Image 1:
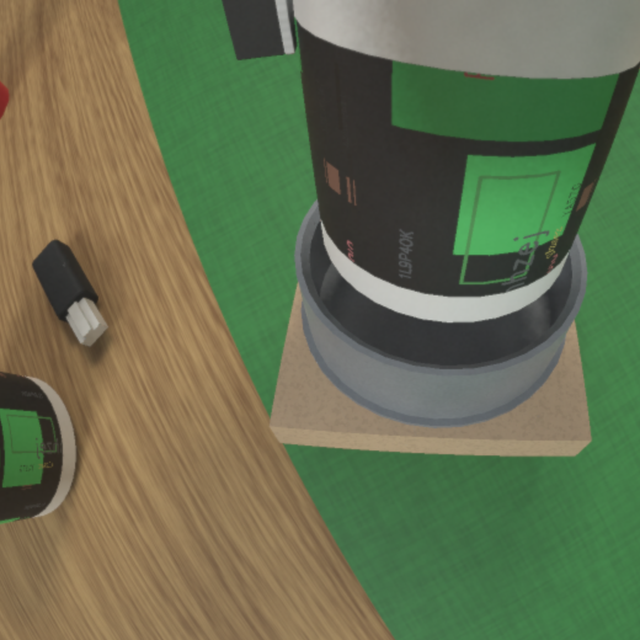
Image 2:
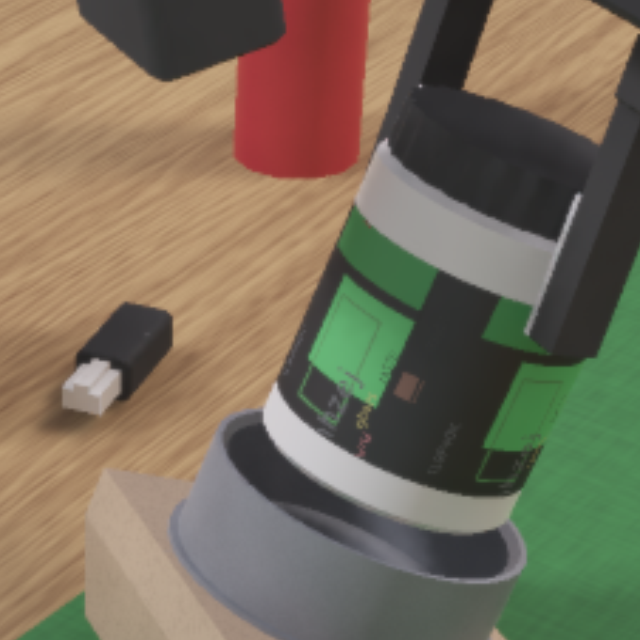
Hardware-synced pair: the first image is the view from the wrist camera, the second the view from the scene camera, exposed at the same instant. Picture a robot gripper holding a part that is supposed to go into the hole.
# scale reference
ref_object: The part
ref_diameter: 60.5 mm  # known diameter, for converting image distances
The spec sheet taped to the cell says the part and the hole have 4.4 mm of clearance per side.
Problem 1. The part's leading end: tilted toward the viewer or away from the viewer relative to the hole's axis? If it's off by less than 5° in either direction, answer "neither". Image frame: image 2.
neither
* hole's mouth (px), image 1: (443, 242)
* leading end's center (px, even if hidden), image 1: (446, 224)
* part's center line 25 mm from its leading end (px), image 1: (456, 142)
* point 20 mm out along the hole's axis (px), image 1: (451, 182)
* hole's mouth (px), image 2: (371, 491)
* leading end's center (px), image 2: (382, 467)
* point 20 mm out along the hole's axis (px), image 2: (406, 416)
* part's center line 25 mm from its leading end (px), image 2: (426, 373)
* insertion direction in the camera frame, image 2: [-0.33, 0.86, 0.38]
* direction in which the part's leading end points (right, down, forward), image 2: [-0.33, 0.86, 0.38]
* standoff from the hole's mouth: 6 mm
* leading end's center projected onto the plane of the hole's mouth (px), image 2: (371, 491)
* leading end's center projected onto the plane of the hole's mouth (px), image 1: (443, 242)
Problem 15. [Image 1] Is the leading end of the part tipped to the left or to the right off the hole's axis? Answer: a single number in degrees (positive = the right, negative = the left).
0.0
